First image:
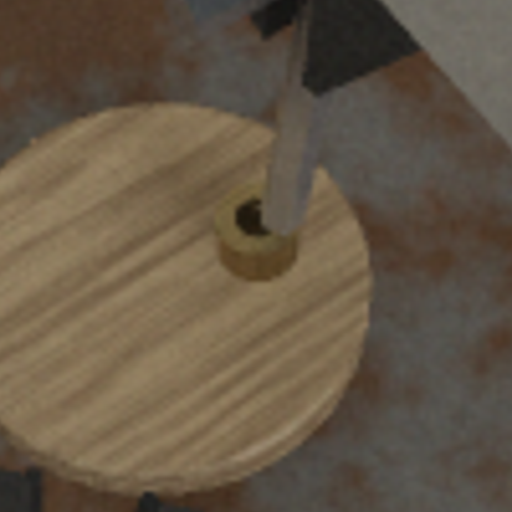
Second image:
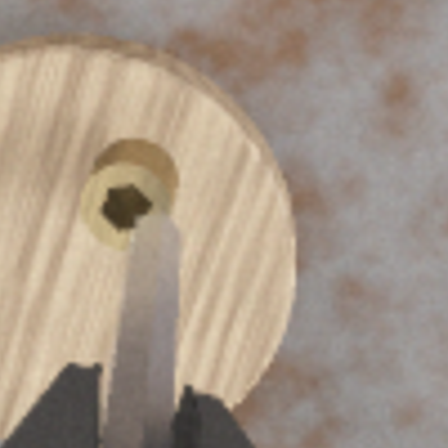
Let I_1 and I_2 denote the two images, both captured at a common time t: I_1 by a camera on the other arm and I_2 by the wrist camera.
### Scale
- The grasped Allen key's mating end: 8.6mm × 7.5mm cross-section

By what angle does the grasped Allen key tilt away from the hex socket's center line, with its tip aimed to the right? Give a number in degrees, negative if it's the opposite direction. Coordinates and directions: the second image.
-3

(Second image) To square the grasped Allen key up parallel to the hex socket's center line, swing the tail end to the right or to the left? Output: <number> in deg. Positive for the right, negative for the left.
-3

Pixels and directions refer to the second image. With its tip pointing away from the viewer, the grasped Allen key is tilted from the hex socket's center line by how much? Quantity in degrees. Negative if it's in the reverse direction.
6

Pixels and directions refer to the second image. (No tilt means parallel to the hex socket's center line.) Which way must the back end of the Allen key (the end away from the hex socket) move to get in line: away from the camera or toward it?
Away from the camera

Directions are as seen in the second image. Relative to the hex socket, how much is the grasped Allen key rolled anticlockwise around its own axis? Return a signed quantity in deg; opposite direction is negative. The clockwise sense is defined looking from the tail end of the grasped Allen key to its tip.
0
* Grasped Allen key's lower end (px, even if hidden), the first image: (281, 216)
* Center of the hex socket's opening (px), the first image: (257, 217)
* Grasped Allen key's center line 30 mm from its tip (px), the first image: (300, 126)
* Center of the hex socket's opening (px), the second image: (125, 208)
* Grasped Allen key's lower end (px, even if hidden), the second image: (155, 235)
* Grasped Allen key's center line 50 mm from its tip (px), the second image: (135, 420)
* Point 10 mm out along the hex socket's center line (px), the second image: (116, 236)
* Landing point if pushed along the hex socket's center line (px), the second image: (161, 214)
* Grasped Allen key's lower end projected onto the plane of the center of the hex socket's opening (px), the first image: (281, 236)
